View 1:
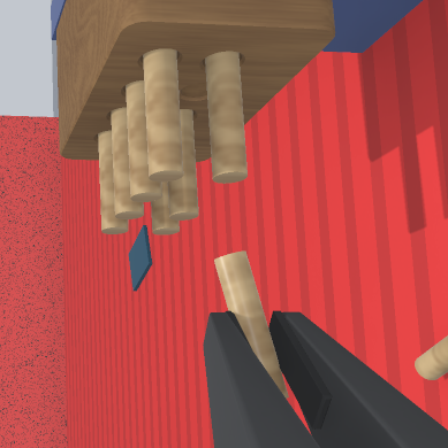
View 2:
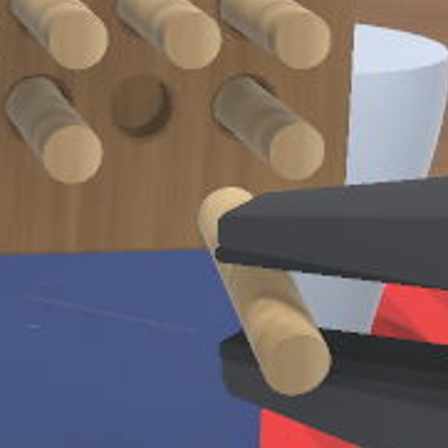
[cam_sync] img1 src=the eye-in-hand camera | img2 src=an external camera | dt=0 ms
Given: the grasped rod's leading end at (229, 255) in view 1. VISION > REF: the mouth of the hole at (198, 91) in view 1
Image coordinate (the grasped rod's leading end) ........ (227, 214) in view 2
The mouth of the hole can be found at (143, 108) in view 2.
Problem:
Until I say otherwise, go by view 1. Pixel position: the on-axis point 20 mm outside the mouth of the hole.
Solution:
(204, 184)
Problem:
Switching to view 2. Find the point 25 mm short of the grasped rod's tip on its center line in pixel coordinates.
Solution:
(286, 341)
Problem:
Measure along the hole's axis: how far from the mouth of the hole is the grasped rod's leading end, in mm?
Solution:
35.1 mm
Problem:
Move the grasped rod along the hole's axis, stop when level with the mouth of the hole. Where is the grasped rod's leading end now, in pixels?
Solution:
(155, 139)
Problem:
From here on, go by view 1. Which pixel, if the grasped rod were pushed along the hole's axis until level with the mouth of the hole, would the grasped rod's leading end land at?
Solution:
(218, 88)
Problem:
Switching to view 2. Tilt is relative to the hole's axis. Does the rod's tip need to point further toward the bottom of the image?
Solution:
Yes
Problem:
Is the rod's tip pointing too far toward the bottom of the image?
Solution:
No
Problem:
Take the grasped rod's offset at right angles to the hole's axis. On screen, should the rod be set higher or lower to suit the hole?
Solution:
higher
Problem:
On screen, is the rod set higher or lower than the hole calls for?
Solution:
lower
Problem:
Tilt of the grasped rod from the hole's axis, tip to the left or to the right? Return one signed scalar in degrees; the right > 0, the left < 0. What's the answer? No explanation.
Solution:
1
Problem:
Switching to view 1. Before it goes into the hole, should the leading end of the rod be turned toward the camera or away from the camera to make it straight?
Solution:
away
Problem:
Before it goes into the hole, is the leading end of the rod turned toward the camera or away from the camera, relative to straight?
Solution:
toward
